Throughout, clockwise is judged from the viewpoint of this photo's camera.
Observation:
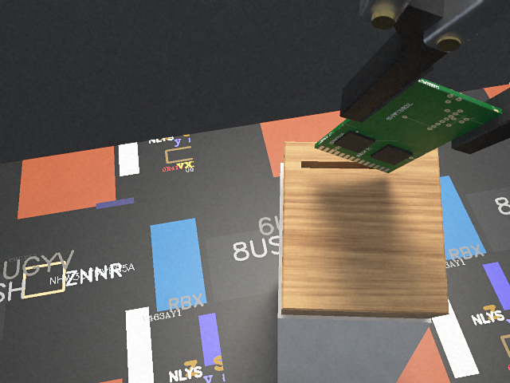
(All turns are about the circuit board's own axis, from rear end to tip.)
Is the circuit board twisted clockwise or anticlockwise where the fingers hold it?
clockwise

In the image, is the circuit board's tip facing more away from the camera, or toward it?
away

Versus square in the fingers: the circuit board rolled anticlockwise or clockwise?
clockwise
